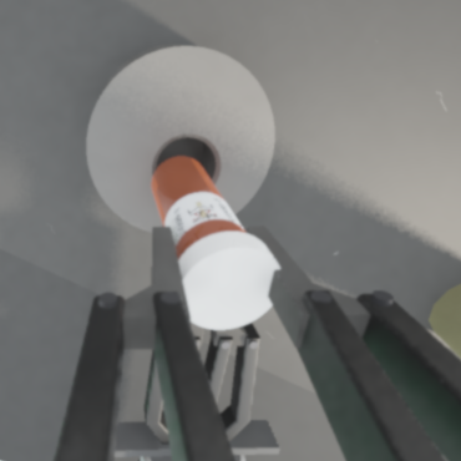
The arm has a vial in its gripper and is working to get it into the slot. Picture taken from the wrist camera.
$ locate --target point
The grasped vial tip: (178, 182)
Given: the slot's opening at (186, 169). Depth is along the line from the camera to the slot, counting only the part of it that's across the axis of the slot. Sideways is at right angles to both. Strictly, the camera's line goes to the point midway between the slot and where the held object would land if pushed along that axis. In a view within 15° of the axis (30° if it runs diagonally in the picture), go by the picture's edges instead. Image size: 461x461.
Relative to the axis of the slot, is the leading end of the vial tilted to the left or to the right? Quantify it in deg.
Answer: 3° left

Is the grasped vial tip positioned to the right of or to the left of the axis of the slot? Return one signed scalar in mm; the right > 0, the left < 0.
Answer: -5.8

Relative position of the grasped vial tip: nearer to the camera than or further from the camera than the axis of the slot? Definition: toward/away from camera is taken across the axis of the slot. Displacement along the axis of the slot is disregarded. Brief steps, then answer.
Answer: Leading end at (178, 182), slot at (186, 169)
Gap along the axis ≈ 1.4 mm
Pushed straight in, it lands at (177, 181)
Its miss has a component of 7.8 px further from the camera
Scale that way ≈ 2.01 px/mm
Offset = 7.8 / 2.01 = 3.9 mm
=> further

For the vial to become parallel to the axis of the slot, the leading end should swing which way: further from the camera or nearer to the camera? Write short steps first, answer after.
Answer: If it were straight, the vial would be seen about 20° from end-on
It's seen about 26° from end-on
Its back end leans 26 - 20 = 6° further from the camera, so its leading end points nearer to the camera
=> further

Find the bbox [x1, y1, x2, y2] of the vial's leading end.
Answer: [154, 158, 202, 204]

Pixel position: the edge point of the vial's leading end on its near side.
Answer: (169, 160)

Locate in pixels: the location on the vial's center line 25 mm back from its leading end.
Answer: (189, 205)

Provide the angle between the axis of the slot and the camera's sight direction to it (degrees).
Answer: 19

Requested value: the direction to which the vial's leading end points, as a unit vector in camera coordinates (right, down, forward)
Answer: [-0.09, -0.54, 0.83]

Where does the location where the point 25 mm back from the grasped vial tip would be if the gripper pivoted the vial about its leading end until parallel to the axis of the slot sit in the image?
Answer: (185, 201)
